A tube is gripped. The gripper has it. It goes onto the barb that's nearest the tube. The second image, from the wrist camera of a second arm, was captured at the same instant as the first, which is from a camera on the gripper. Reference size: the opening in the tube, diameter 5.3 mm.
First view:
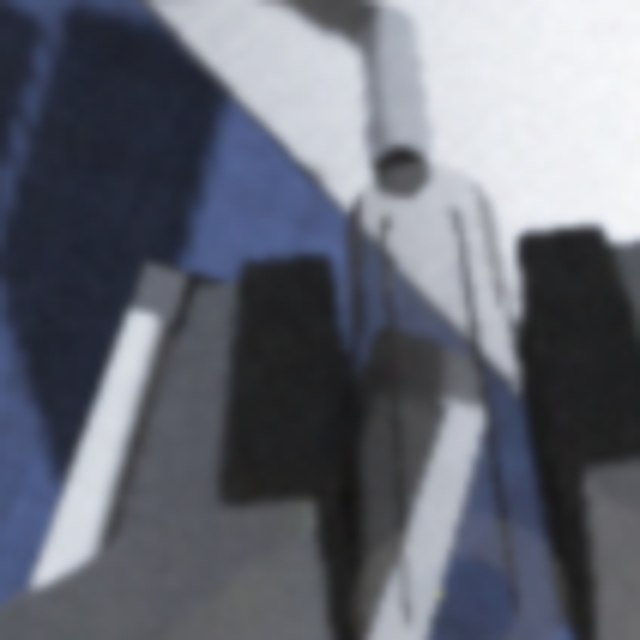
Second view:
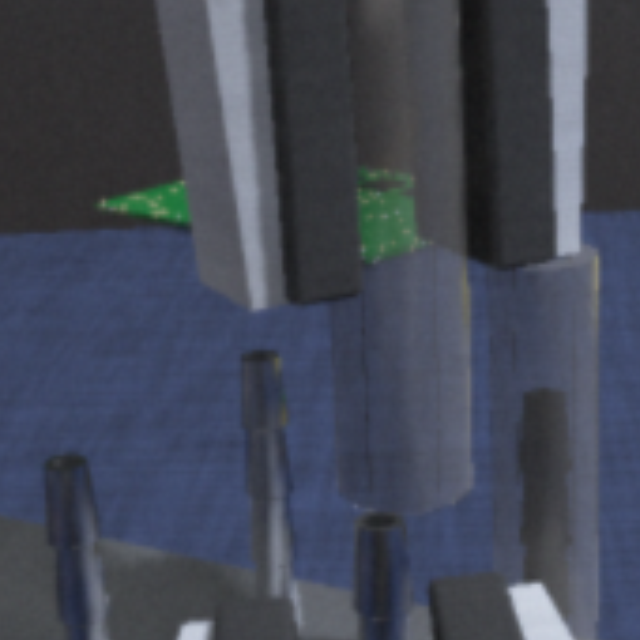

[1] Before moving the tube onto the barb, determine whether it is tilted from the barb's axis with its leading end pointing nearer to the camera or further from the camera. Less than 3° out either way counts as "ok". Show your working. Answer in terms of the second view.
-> If it were straight, the tube would be seen about 67° from end-on
It's seen about 66° from end-on
Its rear end leans 67 - 66 = 1° nearer to the camera, so its leading end points further from the camera
=> ok
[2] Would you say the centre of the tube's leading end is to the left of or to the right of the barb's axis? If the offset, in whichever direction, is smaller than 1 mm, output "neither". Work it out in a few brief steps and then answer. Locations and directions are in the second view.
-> Leading end at (404, 488), barb at (379, 521)
Gap along the axis ≈ 3.5 mm
Pushed straight on, it lands at (406, 531)
Its miss has a component of 26.5 px to the right
Scale that way ≈ 13.23 px/mm
Offset = 26.5 / 13.23 = 2.0 mm
=> right
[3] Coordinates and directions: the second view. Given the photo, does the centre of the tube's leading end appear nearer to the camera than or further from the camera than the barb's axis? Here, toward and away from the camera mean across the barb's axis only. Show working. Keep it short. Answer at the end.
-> The second view: leading end at (404, 488), barb at (379, 521)
The first view: leading end at (422, 231), barb at (401, 173)
Let g be the gap along the axis, d the offset away from the second view's camera, and s the offset to the right in the second view
s ≈ 2.0 mm
In the second view it looks 2.3 mm out along the axis: 0.92 g + 0.4 d = 2.3
In the first view it looks 3.8 mm out along the axis: 0.36 g - 0.85 d + 0.39 s = 3.8
Solving: g = 3.4 mm, d = -2.1 mm
=> nearer
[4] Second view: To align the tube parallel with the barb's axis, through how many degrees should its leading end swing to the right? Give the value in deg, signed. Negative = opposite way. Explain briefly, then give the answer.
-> Leading end at (404, 488)
30 mm back along its center line: (389, 87)
If it were straight, that would be at (386, 86)
The difference has a component of 3.1 px to the right
At about 14.53 px/mm, that's 3.1 / 14.53 = 0.2 mm
Its rear end leans asin(0.2 / 30) = 0° that way
=> 0
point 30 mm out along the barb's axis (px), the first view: (421, 381)
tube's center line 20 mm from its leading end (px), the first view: (437, 377)
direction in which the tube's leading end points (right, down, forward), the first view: [0.02, -0.34, 0.94]
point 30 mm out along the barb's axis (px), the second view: (359, 130)
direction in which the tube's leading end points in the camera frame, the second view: [0.07, 0.92, 0.38]
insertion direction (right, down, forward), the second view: [0.07, 0.93, 0.36]
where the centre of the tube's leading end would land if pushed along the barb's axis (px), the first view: (419, 211)
